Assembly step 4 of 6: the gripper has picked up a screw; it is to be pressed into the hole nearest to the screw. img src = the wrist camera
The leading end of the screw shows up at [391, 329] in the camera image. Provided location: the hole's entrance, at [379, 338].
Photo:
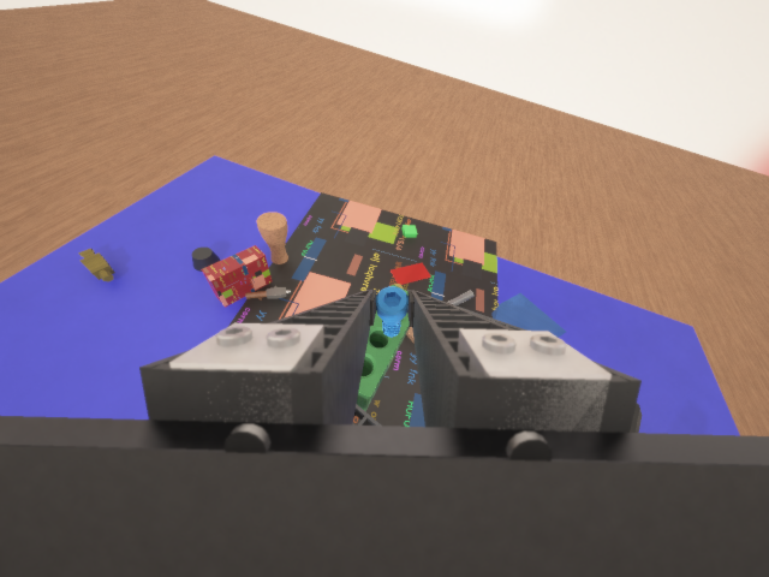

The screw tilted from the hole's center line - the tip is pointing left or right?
right
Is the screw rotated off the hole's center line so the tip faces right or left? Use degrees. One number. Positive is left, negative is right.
-7
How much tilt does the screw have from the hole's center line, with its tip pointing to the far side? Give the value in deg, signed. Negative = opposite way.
+4
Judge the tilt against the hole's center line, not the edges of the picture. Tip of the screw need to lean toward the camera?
Yes
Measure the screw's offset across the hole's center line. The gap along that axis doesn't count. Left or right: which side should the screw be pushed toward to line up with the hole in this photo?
left
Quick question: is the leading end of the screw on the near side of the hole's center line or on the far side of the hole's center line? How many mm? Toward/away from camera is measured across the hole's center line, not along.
3.6 mm to the far side
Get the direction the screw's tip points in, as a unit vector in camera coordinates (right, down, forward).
[-0.01, 0.55, 0.84]
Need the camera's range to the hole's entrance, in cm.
16.5 cm
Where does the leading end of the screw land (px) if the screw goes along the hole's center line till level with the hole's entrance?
[389, 335]
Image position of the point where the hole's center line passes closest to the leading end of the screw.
[380, 332]
